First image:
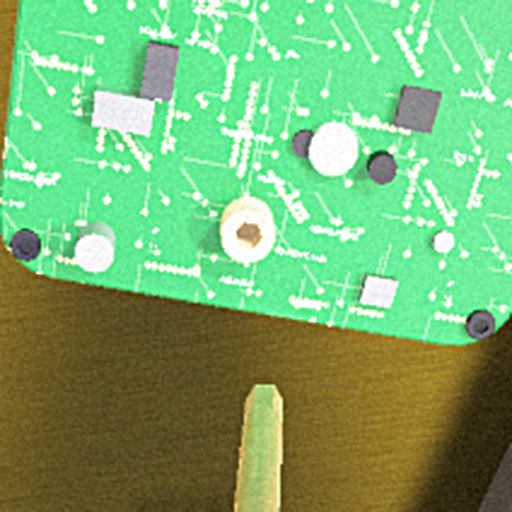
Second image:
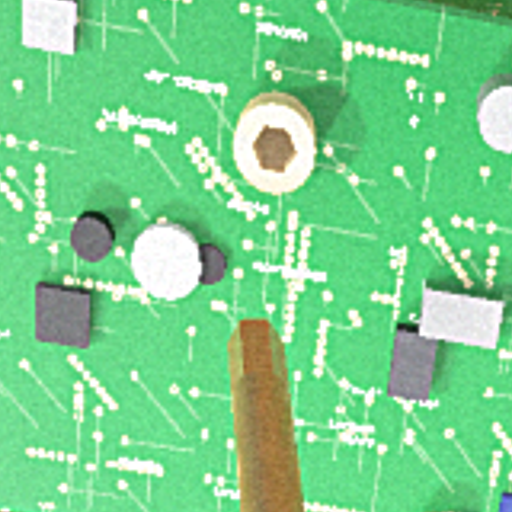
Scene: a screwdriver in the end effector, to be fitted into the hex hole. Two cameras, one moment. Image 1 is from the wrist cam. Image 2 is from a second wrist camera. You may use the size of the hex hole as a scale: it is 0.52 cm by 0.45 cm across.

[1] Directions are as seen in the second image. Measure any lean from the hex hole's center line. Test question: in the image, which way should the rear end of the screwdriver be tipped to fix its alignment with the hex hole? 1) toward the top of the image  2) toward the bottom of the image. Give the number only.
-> 1
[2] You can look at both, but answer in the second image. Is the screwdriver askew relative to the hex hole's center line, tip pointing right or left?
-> Left
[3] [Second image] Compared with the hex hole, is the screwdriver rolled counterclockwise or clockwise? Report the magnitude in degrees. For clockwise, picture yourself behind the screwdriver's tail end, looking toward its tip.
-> 11° counterclockwise
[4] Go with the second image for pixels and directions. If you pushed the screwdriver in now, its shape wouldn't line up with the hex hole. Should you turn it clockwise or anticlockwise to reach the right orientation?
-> Turn it clockwise.
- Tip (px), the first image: (264, 399)
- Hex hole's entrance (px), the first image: (248, 235)
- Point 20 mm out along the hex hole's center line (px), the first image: (254, 278)
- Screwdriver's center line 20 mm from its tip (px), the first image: (260, 454)
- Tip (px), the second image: (255, 341)
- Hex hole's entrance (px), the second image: (274, 149)
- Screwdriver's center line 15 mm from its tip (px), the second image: (264, 430)
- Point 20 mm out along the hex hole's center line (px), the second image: (265, 196)
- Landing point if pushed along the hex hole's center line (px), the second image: (285, 153)
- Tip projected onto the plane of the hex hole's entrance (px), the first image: (241, 233)
